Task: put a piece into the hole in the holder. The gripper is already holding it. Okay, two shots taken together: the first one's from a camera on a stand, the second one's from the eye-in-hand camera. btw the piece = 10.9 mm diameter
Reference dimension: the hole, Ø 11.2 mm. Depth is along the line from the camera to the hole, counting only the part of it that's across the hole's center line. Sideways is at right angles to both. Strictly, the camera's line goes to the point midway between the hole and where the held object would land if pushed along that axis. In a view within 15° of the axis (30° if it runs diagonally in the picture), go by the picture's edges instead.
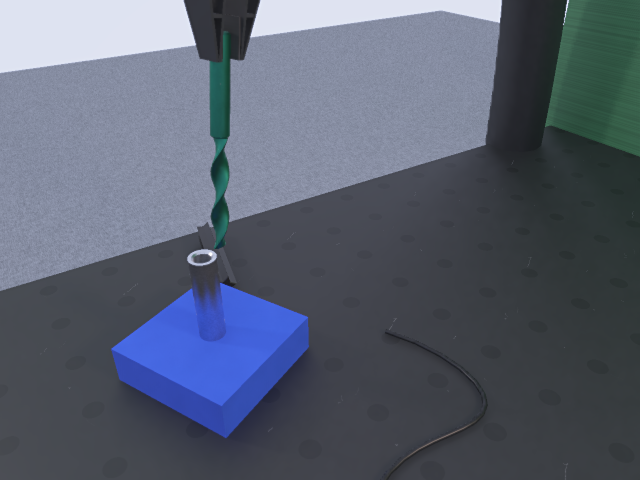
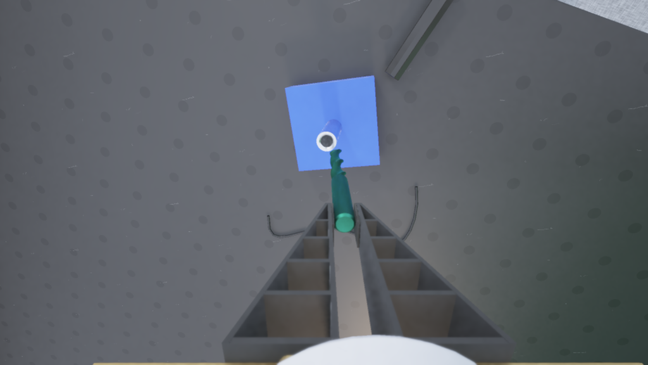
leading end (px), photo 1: [219, 245]
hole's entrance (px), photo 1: [202, 257]
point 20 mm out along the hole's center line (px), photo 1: [197, 228]
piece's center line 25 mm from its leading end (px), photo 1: [219, 207]
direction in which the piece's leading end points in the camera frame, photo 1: [-0.08, 0.90, 0.43]
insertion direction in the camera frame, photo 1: [0.01, 0.85, 0.52]
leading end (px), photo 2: [335, 152]
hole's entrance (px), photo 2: [326, 141]
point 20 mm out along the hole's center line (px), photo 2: [323, 147]
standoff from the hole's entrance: 7 mm
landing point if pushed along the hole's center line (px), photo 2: [336, 149]
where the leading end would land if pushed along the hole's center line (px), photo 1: [221, 254]
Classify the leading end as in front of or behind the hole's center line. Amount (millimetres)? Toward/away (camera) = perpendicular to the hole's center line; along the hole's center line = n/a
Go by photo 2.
3 mm behind
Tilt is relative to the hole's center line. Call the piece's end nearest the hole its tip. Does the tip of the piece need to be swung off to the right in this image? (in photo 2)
Yes.
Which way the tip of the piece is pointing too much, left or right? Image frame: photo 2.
It points too much to the left.
